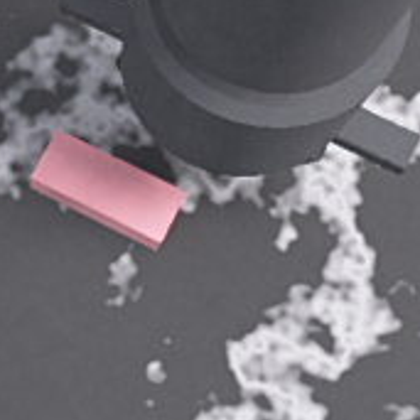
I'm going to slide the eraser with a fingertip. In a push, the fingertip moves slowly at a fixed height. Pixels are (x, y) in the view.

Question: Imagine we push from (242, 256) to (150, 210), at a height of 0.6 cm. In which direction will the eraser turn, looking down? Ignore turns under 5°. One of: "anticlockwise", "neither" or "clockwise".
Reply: neither
